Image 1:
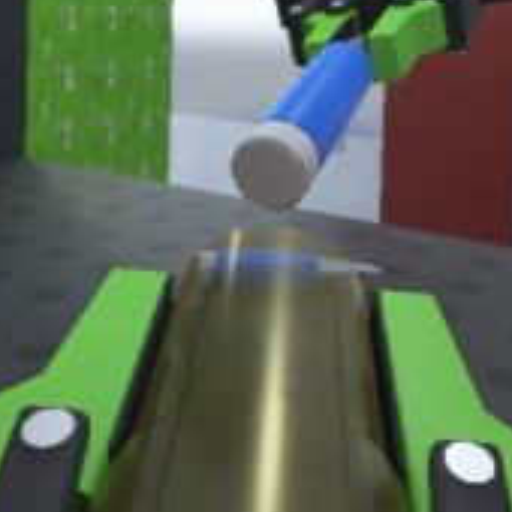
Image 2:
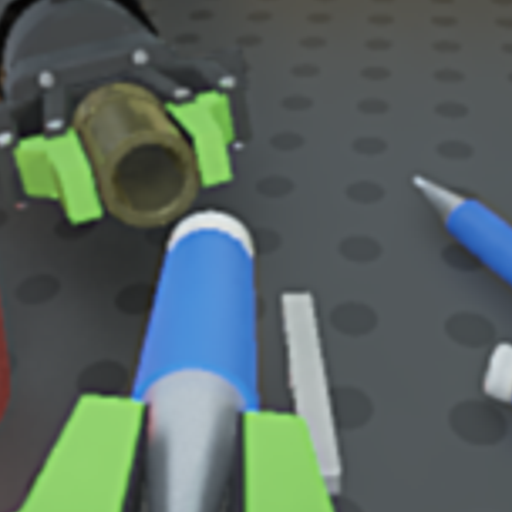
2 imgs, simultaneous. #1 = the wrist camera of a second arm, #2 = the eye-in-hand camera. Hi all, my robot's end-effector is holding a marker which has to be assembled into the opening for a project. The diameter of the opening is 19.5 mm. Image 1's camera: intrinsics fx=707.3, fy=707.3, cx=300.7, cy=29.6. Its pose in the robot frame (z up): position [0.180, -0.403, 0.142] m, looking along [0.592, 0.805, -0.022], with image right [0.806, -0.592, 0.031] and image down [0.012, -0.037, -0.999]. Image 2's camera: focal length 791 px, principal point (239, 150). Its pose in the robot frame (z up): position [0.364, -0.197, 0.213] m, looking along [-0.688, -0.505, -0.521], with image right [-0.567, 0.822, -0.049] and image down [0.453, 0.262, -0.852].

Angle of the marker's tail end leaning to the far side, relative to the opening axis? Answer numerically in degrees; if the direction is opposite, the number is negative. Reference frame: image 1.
-8
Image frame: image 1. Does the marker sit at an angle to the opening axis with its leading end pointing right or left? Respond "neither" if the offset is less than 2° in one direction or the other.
Left
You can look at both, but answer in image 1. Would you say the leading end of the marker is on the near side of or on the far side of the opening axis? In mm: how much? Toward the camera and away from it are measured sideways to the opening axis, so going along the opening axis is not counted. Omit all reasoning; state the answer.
0.7 mm to the far side
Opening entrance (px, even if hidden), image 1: (271, 309)
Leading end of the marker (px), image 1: (267, 176)
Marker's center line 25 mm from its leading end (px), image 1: (304, 125)
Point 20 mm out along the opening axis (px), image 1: (277, 238)
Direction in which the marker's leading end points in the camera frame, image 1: [-0.31, 0.30, -0.90]
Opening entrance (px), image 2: (151, 179)
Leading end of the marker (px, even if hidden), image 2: (210, 250)
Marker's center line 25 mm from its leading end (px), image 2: (205, 301)
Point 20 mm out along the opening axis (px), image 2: (168, 207)
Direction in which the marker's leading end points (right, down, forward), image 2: [0.00, -0.25, 0.97]
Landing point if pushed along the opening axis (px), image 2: (163, 178)
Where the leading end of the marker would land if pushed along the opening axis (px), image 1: (249, 311)
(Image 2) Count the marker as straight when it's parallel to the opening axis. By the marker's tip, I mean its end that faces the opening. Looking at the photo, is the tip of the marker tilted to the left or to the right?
To the right.
